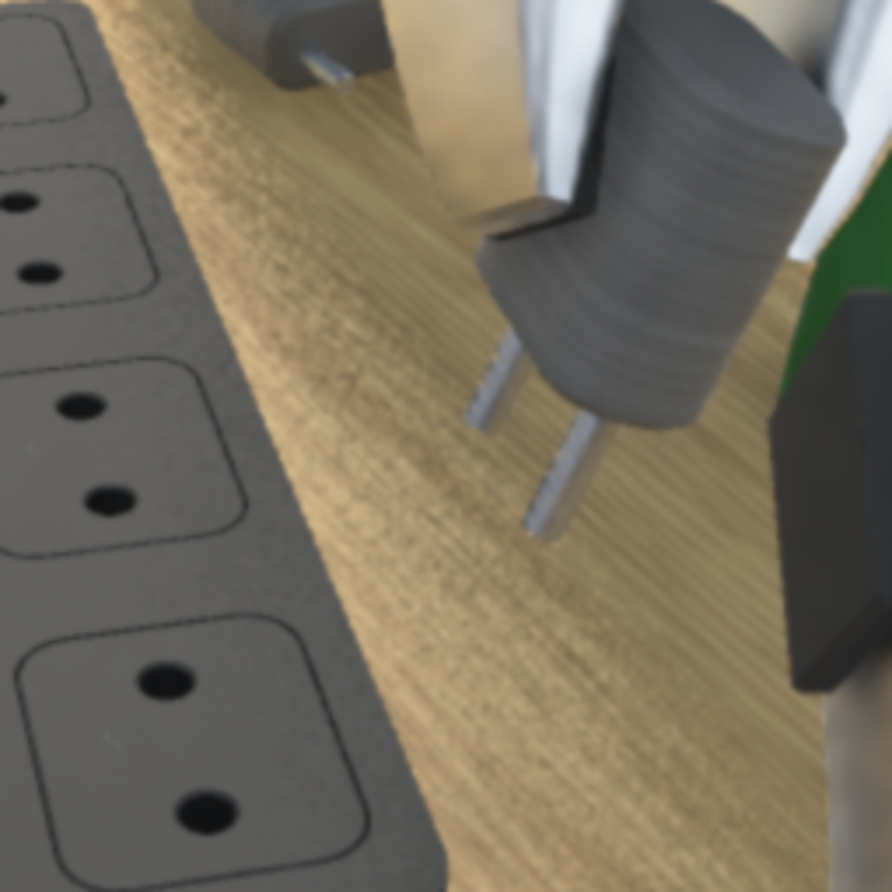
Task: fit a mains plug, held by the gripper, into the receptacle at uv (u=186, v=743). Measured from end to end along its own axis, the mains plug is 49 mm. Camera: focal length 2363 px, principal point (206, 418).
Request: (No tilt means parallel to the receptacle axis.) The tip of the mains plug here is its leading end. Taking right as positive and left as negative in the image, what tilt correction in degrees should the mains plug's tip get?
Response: 20.1°

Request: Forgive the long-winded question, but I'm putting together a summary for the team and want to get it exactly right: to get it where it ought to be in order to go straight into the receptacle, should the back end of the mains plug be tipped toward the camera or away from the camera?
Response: Toward

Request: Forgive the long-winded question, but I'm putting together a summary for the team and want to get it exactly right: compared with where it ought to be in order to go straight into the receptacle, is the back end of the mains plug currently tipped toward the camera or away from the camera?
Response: Away

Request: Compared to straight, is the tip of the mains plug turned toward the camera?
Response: Yes

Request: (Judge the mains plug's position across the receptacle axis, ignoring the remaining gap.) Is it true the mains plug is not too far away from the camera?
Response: No

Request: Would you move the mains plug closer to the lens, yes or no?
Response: Yes

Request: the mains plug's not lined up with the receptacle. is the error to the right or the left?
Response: to the right

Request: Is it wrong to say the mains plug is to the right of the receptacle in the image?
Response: No
